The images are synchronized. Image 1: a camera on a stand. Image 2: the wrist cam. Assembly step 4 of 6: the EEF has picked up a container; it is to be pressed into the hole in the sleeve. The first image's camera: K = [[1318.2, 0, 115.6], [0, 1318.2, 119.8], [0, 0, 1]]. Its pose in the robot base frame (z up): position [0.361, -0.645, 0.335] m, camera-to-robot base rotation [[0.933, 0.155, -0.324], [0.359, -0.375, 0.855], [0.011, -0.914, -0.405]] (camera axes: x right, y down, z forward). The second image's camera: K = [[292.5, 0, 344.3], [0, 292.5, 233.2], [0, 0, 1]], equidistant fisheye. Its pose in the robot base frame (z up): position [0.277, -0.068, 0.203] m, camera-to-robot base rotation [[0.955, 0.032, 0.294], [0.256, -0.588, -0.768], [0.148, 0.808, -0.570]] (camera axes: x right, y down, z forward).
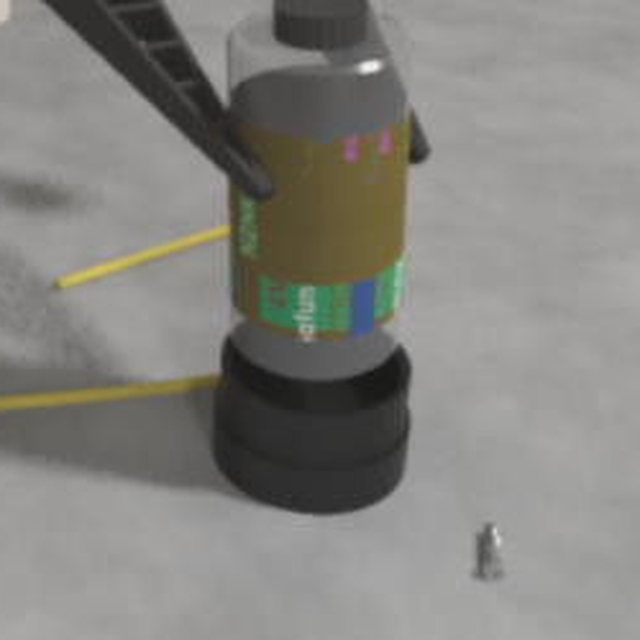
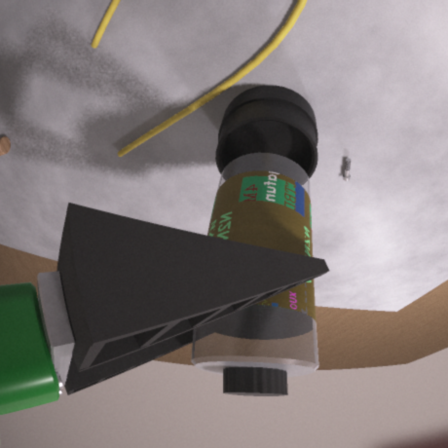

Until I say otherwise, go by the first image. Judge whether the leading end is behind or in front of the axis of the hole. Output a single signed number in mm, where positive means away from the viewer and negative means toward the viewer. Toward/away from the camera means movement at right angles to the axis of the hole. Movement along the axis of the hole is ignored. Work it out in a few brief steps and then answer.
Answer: The first image: leading end at [313, 333], hole at [315, 358]
The second image: leading end at [264, 185], hole at [266, 161]
Let g be the gap along the axis, d the offset away from the first image's camera, and s the offset to the right in the first image
s ≈ -1.5 mm
In the first image it looks 9.5 mm out along the axis: 0.83 g + 0.55 d = 9.5
In the second image it looks 17.5 mm out along the axis: 0.64 g - 0.76 d - 0.12 s = 17.5
Solving: g = 17.0 mm, d = -8.4 mm
Answer: -8.4

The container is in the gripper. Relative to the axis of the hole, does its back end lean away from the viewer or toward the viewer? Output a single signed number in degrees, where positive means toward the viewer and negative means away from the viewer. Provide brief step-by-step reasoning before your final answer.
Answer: If it were straight, the container would be seen about 57° from end-on
It's seen about 56° from end-on
Its back end leans 57 - 56 = 1° toward the viewer, so its leading end points away from the viewer
Answer: +1

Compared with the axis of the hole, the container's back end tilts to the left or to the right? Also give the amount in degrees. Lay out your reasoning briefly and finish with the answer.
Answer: Leading end at [313, 333]
50 mm back along its center line: [316, 219]
If it were straight, that would be at [323, 218]
The difference has a component of 7.4 px to the left
At about 2.74 px/mm, that's 7.4 / 2.74 = 2.7 mm
Its back end leans asin(2.7 / 50) = 3° that way, so its leading end points to the right
Answer: Left, 3 degrees

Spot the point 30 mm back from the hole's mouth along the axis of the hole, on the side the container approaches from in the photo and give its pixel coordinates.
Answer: [321, 293]

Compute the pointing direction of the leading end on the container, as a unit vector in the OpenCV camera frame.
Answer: [0.05, 0.91, 0.42]

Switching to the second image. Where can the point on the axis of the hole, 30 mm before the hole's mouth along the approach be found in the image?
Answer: [264, 190]

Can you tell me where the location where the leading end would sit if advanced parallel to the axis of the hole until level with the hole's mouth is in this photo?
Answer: [265, 169]

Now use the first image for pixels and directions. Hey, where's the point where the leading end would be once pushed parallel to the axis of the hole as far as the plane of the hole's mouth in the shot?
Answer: [310, 370]
